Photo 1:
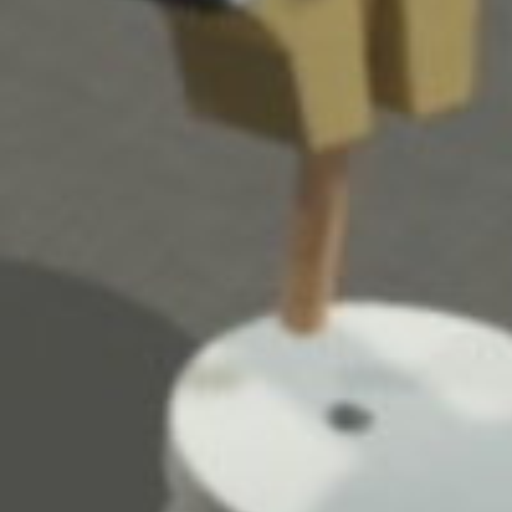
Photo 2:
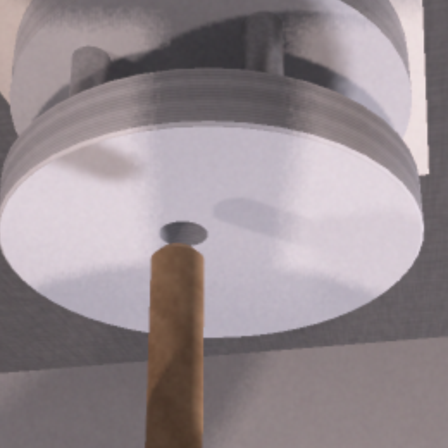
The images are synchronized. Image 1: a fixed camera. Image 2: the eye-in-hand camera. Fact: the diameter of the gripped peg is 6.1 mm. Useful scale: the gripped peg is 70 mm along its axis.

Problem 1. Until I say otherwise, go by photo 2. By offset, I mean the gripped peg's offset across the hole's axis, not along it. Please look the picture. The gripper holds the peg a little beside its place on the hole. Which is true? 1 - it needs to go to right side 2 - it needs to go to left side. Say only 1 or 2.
1
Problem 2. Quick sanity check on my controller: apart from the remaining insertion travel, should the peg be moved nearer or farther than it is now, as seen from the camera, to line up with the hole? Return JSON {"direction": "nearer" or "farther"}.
{"direction": "farther"}
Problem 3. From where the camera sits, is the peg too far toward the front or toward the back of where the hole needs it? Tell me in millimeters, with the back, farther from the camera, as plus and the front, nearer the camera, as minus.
-9.6 mm
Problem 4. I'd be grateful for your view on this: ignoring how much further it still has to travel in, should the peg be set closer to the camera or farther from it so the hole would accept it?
farther
